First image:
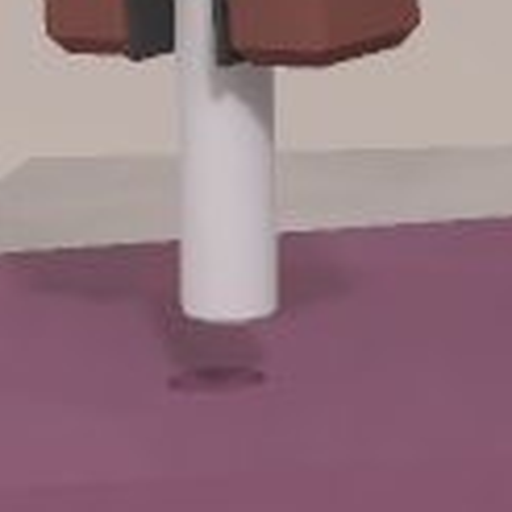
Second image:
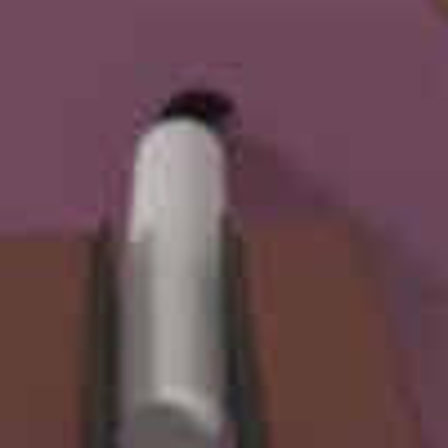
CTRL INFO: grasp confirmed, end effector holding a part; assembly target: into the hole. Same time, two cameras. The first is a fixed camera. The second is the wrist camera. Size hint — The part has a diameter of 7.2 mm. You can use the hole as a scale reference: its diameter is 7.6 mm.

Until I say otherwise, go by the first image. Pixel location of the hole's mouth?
(215, 379)
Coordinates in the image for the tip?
(230, 314)
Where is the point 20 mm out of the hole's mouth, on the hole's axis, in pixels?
(198, 120)
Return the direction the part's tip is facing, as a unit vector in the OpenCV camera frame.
[0.05, 0.93, 0.38]
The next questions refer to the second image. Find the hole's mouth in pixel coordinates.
(198, 127)
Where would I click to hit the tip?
(180, 156)
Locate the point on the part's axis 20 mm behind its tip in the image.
(174, 284)
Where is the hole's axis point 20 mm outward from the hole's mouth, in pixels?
(211, 244)
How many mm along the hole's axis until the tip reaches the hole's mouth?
5.3 mm
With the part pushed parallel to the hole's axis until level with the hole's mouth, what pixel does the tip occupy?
(178, 128)
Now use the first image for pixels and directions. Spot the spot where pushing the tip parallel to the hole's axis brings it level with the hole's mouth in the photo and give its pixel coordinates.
(234, 382)
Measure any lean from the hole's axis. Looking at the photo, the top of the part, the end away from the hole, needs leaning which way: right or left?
left
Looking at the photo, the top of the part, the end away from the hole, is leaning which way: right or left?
right
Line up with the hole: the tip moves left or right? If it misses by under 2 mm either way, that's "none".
none
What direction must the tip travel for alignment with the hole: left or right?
left
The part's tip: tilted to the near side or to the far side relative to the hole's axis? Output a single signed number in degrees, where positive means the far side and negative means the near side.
2
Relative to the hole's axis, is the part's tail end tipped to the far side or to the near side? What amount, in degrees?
2° to the near side
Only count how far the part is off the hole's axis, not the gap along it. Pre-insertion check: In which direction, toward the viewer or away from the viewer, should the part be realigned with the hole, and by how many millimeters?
Away from the viewer, 1.2 mm
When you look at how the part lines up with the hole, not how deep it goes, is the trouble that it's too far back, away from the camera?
No
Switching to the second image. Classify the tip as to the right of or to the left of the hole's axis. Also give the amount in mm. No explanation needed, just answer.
1.8 mm left
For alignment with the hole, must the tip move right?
yes
